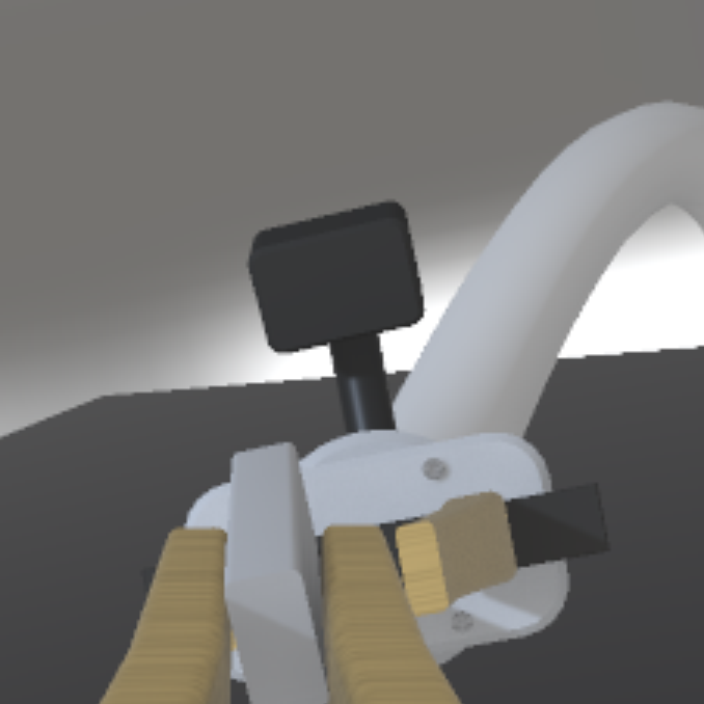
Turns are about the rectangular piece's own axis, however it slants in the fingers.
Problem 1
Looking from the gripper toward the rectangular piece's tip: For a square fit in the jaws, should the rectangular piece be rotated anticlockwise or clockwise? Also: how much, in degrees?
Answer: Clockwise, 11°
